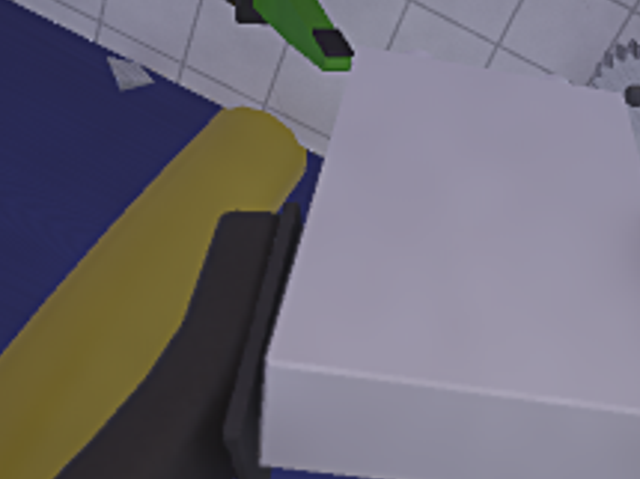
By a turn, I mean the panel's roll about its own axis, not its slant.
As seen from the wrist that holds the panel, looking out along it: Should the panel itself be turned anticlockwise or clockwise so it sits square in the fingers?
Anticlockwise
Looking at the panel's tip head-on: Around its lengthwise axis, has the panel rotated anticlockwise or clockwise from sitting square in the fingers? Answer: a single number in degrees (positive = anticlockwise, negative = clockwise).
11
